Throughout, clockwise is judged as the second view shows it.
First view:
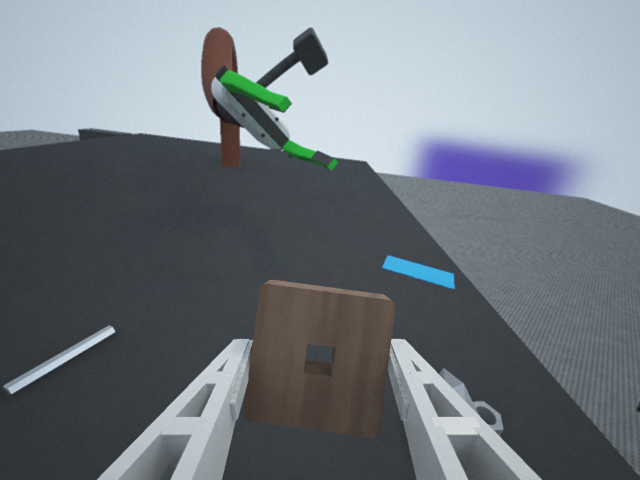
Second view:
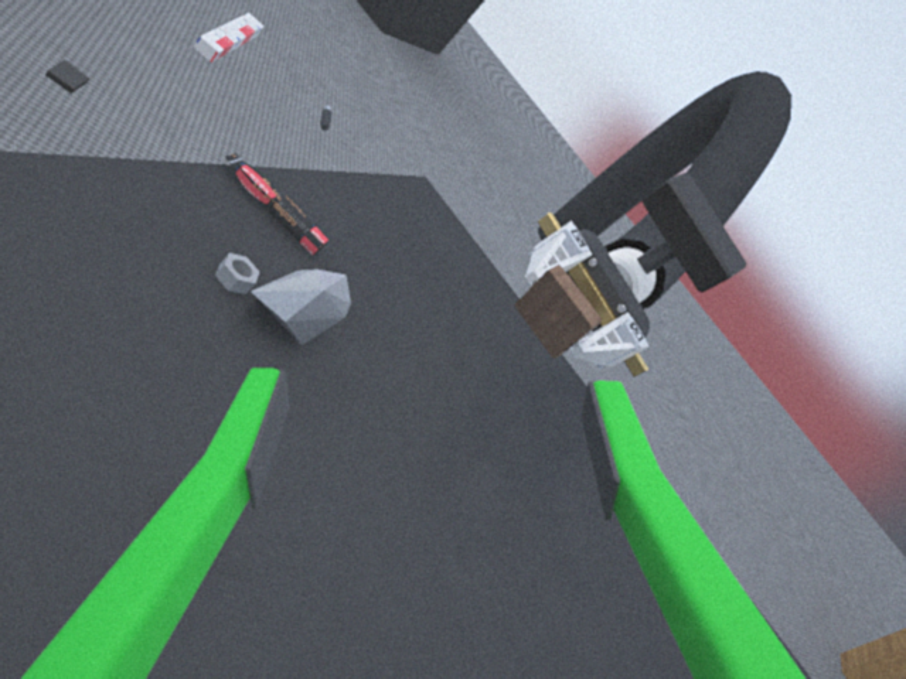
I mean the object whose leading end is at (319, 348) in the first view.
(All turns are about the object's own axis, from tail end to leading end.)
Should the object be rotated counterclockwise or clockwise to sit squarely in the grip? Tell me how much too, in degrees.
Clockwise, 8 degrees
